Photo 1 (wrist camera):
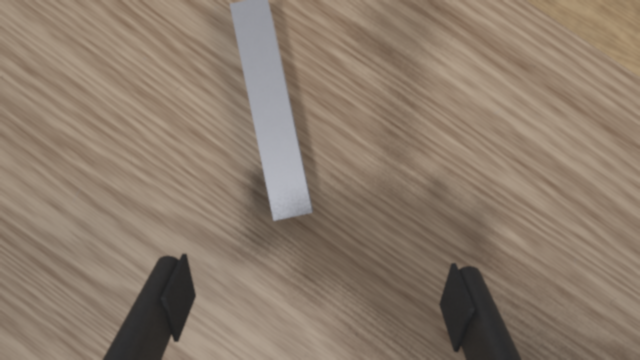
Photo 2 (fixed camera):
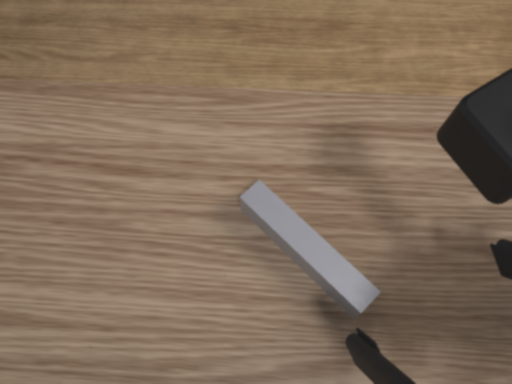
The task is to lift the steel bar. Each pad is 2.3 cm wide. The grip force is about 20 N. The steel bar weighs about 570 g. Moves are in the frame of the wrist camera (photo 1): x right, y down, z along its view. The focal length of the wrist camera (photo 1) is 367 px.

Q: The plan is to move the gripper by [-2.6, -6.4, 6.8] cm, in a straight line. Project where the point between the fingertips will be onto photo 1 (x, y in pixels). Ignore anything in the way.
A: [271, 132]

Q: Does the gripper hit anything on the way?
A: No.
